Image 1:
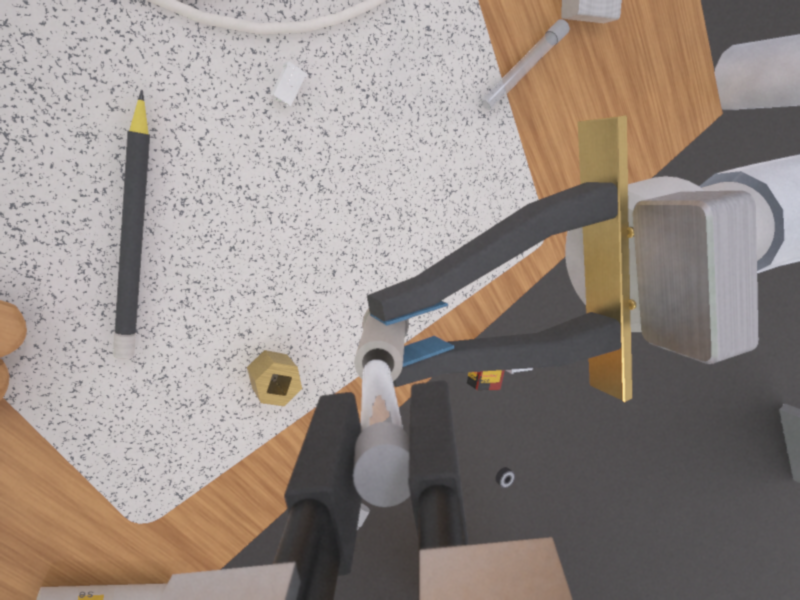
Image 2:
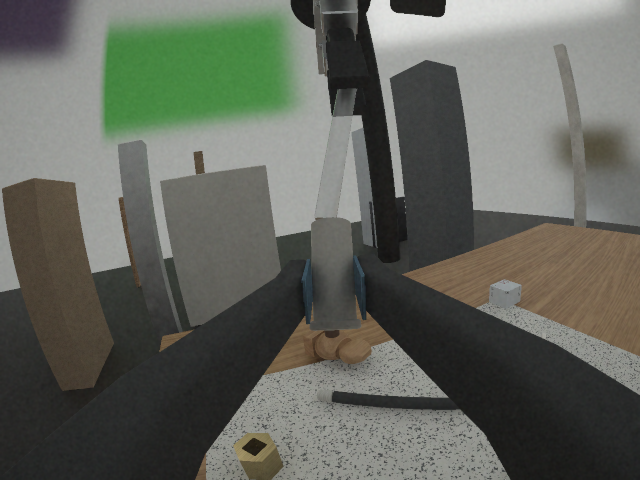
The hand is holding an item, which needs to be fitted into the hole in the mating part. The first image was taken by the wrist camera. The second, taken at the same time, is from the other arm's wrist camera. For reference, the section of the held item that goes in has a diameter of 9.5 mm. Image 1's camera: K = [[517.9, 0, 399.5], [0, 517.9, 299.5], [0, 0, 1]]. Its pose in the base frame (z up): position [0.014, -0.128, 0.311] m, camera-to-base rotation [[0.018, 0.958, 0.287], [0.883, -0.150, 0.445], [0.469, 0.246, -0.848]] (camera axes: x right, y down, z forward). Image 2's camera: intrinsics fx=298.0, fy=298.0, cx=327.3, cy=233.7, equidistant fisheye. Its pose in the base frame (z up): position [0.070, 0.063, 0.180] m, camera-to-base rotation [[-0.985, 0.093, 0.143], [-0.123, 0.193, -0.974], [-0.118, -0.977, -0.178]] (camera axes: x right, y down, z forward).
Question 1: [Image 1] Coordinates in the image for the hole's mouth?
[378, 363]

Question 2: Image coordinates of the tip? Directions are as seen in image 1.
[376, 373]

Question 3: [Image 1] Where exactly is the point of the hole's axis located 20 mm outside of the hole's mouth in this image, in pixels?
[373, 389]

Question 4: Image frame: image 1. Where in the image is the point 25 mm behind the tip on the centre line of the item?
[378, 391]

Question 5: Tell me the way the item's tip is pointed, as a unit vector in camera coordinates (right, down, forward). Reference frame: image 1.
[-0.06, -0.07, 1.00]

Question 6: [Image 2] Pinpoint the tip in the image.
[324, 220]

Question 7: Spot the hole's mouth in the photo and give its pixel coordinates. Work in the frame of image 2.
[330, 225]

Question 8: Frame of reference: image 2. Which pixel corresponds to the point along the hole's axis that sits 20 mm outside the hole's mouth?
[328, 182]

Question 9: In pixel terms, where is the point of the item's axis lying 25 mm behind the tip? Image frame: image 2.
[333, 166]

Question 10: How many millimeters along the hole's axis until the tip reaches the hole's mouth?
2 mm

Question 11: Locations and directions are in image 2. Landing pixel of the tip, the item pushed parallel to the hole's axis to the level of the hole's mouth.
[325, 225]

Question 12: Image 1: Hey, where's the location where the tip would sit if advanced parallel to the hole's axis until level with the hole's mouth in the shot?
[377, 370]

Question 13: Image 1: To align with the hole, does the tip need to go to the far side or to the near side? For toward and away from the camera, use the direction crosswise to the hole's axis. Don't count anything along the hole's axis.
near side

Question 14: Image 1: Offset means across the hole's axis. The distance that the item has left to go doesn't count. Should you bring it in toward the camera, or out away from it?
In toward the camera

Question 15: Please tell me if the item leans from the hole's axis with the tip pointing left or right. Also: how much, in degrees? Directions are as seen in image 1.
3° left

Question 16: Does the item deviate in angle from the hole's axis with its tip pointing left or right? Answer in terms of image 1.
left

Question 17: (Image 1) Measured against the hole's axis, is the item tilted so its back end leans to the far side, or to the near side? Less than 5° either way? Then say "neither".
near side

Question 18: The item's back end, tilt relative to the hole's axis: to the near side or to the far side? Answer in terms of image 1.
near side
